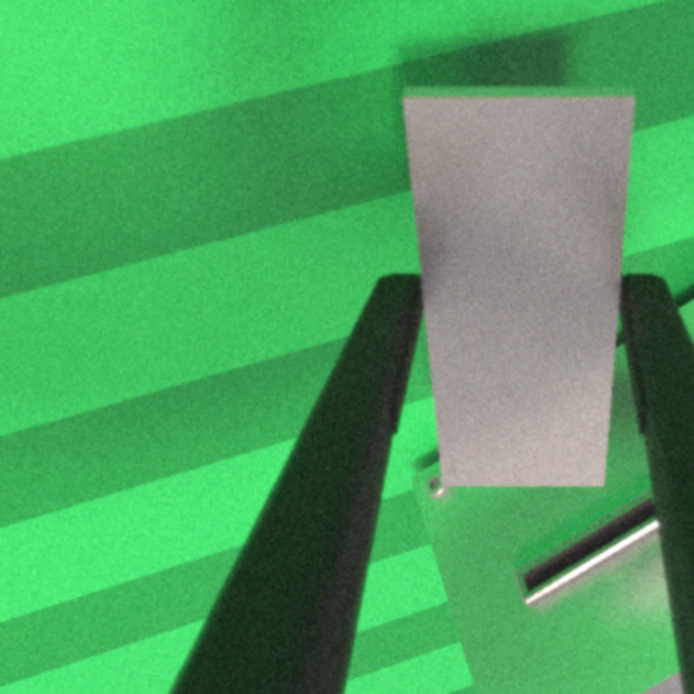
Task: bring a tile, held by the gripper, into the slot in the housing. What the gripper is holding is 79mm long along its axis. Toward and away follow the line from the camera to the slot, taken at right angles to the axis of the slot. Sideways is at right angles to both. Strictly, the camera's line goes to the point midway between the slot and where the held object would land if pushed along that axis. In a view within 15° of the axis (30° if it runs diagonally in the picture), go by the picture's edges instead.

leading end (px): (523,481)
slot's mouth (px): (589,545)
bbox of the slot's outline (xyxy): [522, 497, 658, 592]
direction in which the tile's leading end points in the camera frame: [0.00, 0.73, 0.68]
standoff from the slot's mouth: 22.5 mm
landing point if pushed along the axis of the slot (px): (579,524)
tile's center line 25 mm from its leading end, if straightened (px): (447,422)
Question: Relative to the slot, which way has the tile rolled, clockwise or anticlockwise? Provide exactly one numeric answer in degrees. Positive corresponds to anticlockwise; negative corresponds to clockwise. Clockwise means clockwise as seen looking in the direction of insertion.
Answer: -18
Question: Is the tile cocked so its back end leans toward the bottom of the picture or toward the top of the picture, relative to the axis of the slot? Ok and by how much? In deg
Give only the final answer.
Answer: up, 27°
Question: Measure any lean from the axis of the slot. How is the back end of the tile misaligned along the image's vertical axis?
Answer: Tilted up
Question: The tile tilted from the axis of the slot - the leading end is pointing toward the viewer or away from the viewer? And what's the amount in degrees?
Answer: away, 12°
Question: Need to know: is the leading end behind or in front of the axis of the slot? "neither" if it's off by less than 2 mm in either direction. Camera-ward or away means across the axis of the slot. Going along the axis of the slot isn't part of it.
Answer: behind
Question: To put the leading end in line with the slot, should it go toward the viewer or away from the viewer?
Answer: toward
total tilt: 29°
